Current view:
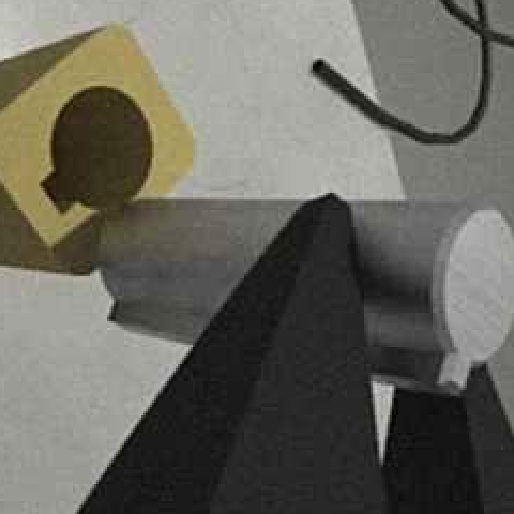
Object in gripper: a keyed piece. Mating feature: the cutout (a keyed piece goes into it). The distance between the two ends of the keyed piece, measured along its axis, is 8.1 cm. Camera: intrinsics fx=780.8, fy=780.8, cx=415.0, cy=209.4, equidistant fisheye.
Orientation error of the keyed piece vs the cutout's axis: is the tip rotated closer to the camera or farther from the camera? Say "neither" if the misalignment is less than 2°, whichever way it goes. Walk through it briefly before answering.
Tip at [142, 255]
50 mm back along its center line: [320, 272]
If it were straight, that would be at [321, 267]
The difference has a component of 0.8 px closer to the camera
At about 4.02 px/mm, that's 0.8 / 4.02 = 0.2 mm
Its rear end leans asin(0.2 / 50) = 0° that way
=> neither

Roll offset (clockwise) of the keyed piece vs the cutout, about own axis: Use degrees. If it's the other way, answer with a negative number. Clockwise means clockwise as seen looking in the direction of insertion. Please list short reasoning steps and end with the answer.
Across its tip, its midline runs from [120, 311] to [165, 201]
Matched to the cutout, that would run from [105, 298] to [178, 215]
So it's rolled about 21° counterclockwise
=> -21

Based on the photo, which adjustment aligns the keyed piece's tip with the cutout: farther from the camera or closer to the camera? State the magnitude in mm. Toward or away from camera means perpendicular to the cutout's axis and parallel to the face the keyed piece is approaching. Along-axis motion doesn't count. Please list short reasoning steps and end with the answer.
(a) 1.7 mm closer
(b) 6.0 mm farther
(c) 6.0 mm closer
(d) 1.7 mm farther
Tip at [142, 255], cutout at [103, 148]
Gap along the axis ≈ 5.5 mm
Pushed straight in, it lands at [128, 254]
Its miss has a component of 23.1 px farther from the camera
Scale that way ≈ 3.85 px/mm
Offset = 23.1 / 3.85 = 6.0 mm
=> c

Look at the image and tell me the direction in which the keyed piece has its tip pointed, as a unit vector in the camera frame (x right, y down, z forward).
[-0.82, -0.02, 0.57]

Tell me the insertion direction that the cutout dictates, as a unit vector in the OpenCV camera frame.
[-0.83, 0.00, 0.56]

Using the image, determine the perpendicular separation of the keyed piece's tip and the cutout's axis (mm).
23.2 mm
